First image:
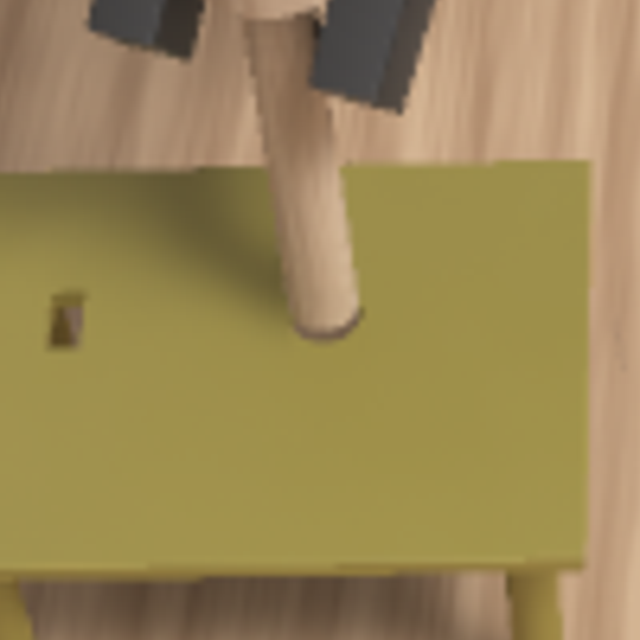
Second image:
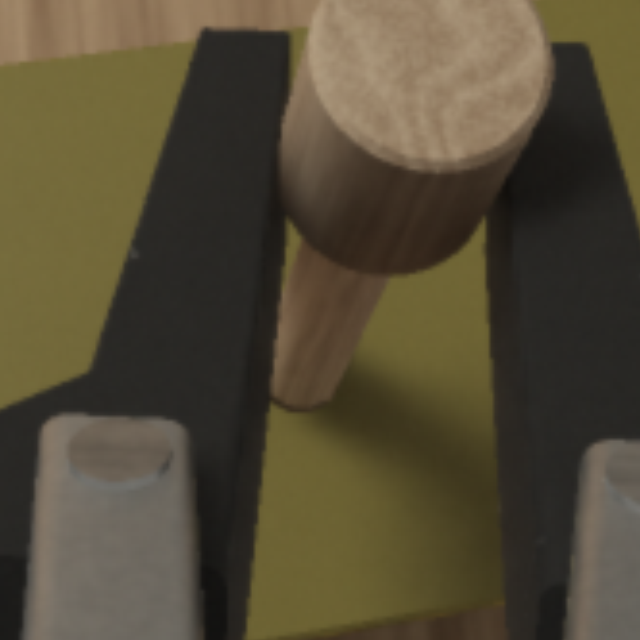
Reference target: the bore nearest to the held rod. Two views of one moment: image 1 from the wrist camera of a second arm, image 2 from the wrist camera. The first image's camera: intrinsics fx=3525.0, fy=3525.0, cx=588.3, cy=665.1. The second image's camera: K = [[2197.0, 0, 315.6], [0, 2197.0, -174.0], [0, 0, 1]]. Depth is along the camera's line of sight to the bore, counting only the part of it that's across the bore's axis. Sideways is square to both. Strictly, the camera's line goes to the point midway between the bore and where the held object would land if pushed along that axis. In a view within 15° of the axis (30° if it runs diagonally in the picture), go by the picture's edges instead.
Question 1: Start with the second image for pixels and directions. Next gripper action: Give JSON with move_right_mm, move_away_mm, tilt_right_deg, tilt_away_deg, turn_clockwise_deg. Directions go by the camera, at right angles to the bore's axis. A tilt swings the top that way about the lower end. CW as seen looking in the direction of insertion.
{"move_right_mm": 0.0, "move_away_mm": 0.0, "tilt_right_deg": 0, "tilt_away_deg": 0, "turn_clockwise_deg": 0}
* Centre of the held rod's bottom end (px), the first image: (324, 304)
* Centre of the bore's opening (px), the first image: (325, 315)
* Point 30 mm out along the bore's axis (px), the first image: (290, 90)
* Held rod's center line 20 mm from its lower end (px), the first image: (301, 157)
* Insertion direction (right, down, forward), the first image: [0.04, 0.58, 0.81]
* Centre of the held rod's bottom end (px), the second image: (300, 365)
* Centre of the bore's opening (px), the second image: (298, 370)
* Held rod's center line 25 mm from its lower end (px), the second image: (342, 265)
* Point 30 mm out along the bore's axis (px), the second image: (349, 248)
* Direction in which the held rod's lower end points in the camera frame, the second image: [-0.12, 0.49, 0.86]
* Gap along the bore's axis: 1.5 mm
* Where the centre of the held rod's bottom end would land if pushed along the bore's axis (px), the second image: (298, 370)
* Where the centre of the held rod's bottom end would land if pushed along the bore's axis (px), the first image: (325, 315)
